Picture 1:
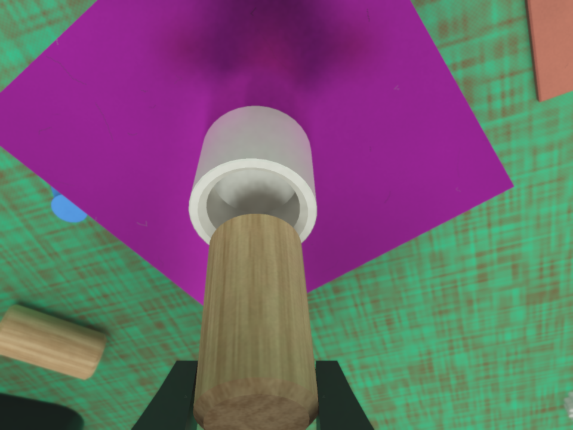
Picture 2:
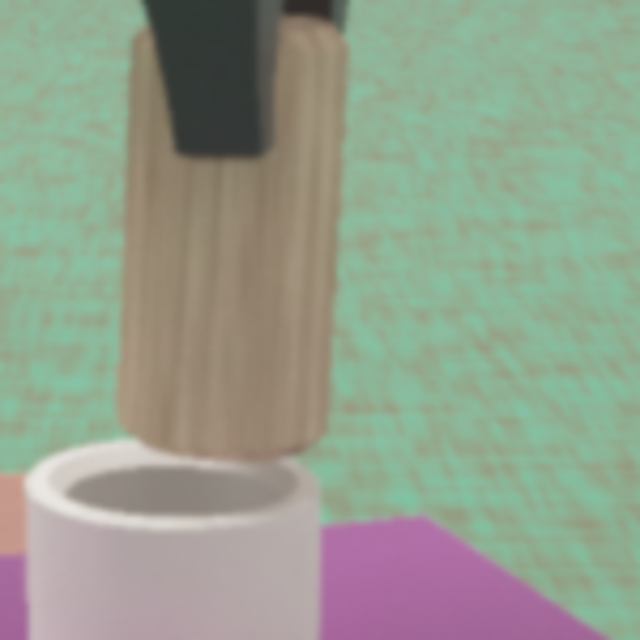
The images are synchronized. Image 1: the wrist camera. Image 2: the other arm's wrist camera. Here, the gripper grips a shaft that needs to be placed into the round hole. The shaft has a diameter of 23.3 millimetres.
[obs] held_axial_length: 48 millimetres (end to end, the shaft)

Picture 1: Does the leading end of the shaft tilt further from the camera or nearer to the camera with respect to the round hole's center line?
Nearer

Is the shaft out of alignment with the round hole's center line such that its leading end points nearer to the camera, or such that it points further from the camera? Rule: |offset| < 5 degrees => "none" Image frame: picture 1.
none

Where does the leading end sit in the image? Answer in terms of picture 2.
(220,439)

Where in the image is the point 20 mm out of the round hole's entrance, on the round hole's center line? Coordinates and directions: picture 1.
(249,268)

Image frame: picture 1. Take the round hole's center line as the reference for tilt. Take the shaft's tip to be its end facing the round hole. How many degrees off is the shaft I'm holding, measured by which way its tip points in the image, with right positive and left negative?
-2°

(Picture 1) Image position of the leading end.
(255,243)

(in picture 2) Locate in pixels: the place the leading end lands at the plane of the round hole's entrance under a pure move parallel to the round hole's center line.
(220,483)

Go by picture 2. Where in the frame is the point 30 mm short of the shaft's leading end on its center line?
(232,180)

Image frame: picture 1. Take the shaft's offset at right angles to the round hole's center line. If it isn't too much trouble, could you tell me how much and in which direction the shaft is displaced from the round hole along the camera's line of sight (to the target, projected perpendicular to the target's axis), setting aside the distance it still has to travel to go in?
6 mm away from the camera

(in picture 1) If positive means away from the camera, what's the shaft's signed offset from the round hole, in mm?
+6 mm

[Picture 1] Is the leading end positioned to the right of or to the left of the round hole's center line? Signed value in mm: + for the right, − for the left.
1

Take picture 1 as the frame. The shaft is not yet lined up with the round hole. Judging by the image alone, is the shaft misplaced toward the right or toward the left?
Toward the right

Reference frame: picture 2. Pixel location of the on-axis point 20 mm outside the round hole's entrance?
(169,311)

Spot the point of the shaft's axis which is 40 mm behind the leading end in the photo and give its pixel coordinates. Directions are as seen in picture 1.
(256,384)

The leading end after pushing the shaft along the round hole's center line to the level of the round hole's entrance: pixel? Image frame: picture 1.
(256,230)

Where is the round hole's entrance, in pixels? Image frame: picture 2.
(171,479)

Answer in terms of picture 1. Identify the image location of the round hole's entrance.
(253,214)

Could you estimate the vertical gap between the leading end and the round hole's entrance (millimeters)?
5 mm
